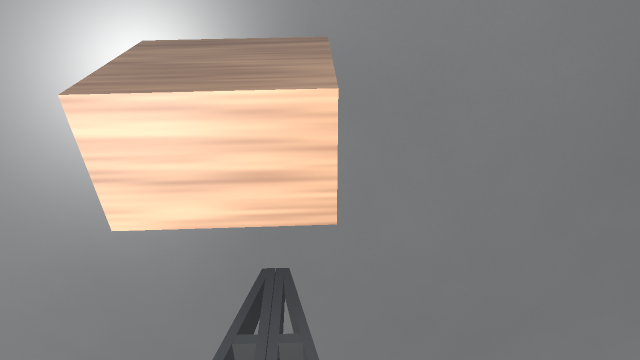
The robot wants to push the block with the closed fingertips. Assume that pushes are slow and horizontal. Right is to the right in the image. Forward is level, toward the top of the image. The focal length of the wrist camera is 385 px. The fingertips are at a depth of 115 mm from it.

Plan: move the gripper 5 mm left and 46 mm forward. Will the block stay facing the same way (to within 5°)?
Yes.

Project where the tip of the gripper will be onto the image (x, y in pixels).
(241, 137)

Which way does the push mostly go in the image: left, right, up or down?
up

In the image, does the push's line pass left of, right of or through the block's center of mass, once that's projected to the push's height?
Through it
